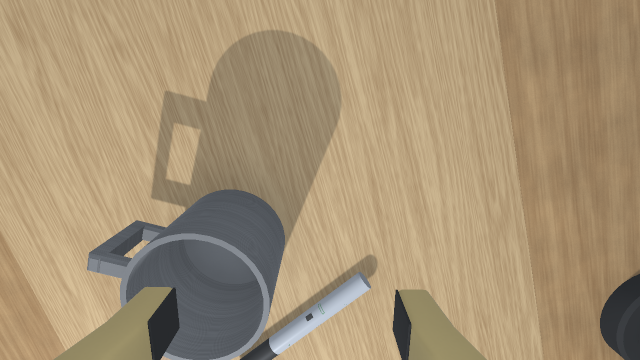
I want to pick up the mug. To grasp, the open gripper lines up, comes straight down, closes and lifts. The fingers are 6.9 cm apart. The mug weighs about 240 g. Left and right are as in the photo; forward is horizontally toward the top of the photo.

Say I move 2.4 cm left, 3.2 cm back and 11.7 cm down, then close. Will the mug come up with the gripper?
Yes
